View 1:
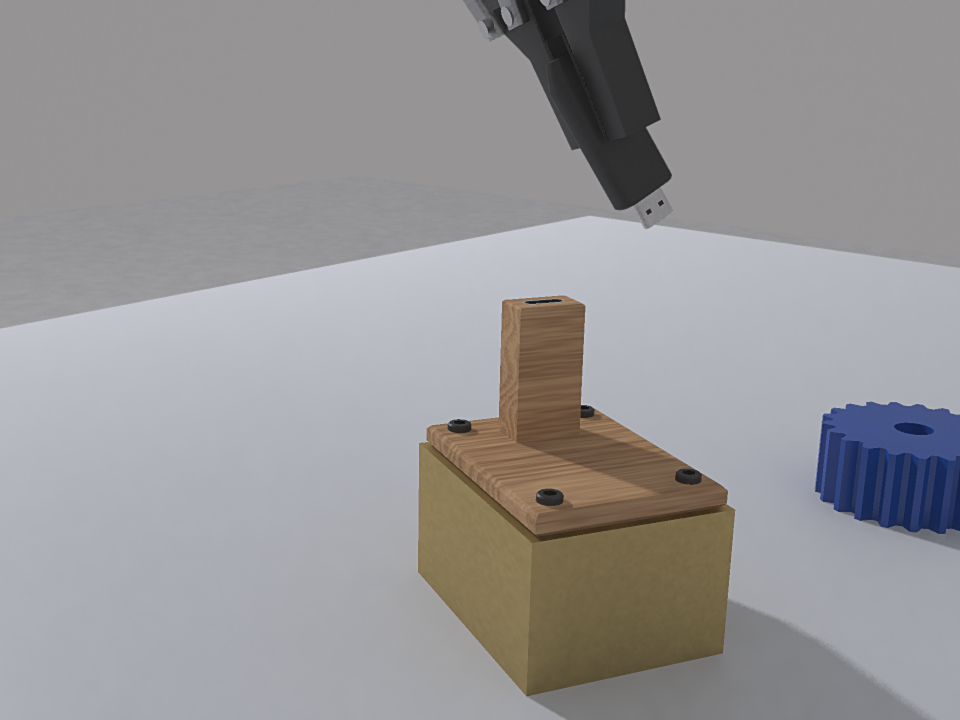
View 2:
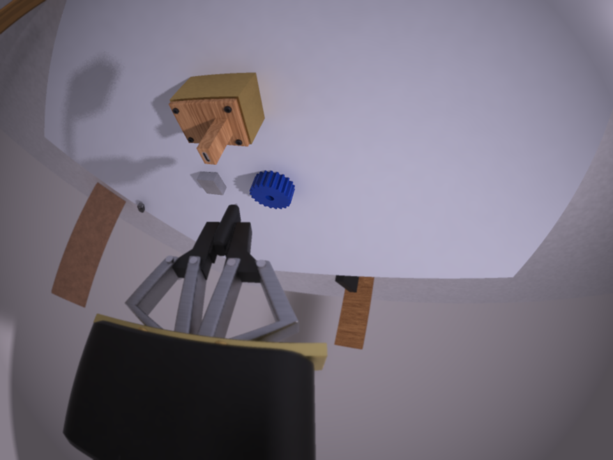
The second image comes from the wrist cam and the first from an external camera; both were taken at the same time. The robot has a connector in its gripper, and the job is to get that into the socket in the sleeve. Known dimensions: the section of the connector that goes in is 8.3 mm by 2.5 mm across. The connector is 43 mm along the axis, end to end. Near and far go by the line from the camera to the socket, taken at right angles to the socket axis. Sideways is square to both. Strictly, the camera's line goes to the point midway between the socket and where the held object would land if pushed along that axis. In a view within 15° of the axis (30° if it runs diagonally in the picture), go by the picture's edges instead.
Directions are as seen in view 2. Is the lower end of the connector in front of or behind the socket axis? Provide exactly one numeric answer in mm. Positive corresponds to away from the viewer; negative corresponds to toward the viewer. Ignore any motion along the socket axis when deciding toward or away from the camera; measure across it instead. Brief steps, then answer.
View 2: tip at [236, 208], socket at [206, 157]
View 1: tip at [659, 220], socket at [543, 301]
Let g be the gap along the axis, d the offset away from view 2's camera, and s the offset to the right in view 2
s ≈ 33.0 mm
In view 2 it looks 20.7 mm out along the axis: 0.85 g + 0.52 d - 0.07 s = 20.7
In view 1 it looks 25.6 mm across the axis (right is positive): 1.0 d + 0.09 s = 25.6
Solving: g = 13.2 mm, d = 22.6 mm
Answer: 22.6
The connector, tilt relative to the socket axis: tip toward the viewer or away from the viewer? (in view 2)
Away
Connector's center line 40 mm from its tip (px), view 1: [572, 65]
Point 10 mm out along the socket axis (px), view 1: [545, 254]
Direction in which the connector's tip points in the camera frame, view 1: [0.51, 0.83, 0.24]
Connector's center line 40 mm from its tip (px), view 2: [221, 245]
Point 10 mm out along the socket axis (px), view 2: [199, 169]
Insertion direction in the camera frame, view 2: [0.21, -0.89, 0.40]
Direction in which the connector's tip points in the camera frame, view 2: [-0.01, -0.59, 0.81]
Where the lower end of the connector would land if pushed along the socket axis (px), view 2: [243, 192]
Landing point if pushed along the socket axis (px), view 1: [655, 275]
